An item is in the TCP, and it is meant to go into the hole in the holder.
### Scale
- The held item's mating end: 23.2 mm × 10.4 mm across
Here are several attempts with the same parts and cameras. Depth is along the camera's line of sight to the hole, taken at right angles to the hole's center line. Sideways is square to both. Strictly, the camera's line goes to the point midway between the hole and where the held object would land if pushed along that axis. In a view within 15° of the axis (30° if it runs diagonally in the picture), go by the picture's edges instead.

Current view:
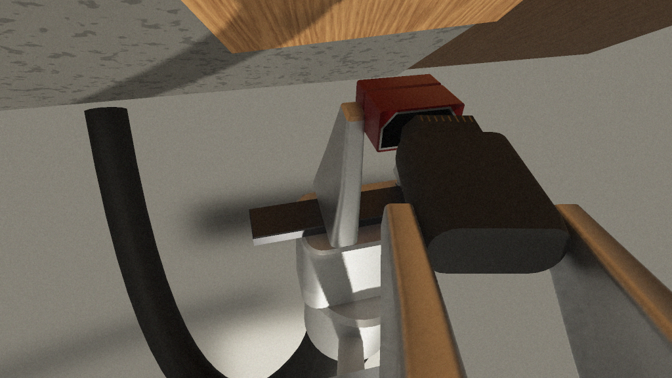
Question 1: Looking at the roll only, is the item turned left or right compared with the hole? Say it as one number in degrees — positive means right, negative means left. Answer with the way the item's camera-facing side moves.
0
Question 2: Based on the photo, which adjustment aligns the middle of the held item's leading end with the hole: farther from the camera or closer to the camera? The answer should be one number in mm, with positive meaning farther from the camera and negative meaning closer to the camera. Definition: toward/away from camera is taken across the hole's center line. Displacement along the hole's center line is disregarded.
-3.6

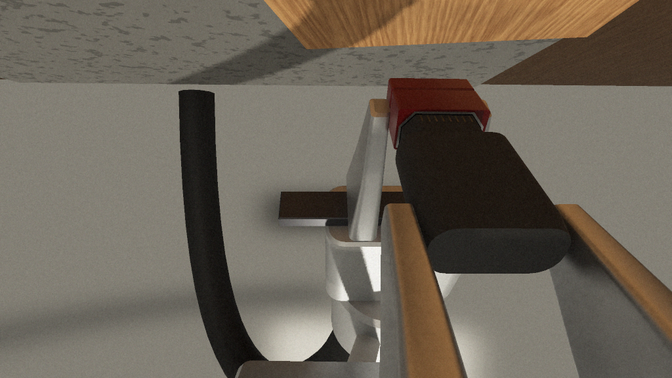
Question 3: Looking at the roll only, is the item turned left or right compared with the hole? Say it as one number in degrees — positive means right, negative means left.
0
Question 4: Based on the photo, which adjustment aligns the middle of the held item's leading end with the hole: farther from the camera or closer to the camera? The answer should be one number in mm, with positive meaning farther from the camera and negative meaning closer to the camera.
0.0

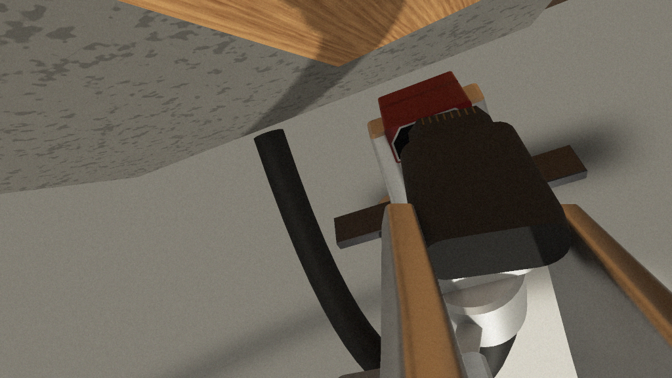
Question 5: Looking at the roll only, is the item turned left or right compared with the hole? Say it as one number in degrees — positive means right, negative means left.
+6
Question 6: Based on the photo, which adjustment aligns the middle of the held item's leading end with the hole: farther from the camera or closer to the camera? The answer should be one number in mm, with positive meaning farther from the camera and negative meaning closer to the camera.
+2.5

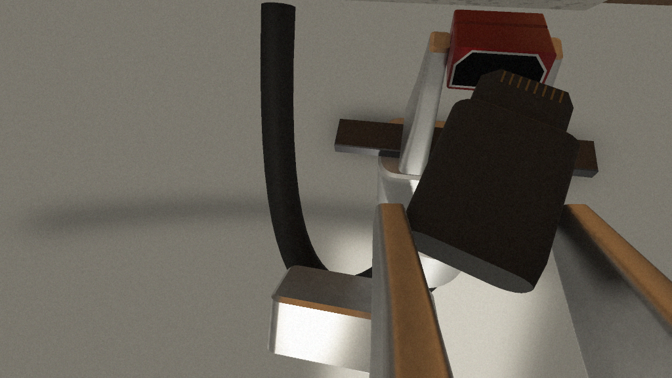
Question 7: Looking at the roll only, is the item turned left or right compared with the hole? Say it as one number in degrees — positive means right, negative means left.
+7
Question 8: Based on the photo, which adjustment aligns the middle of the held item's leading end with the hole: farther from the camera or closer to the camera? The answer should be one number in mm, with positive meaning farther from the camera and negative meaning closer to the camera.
+1.0

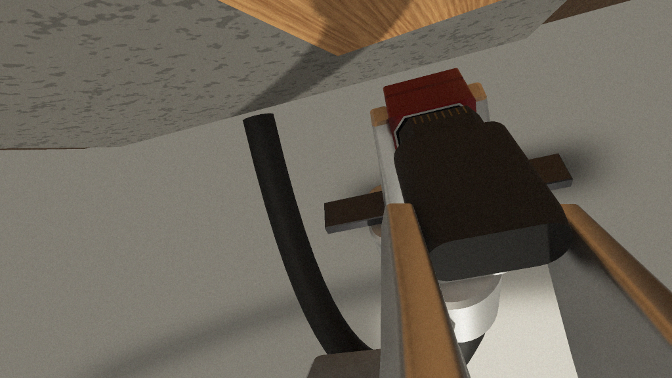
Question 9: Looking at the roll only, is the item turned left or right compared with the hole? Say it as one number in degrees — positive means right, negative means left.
+3
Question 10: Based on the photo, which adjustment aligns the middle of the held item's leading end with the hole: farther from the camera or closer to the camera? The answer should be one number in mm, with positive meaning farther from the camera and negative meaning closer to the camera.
+4.6
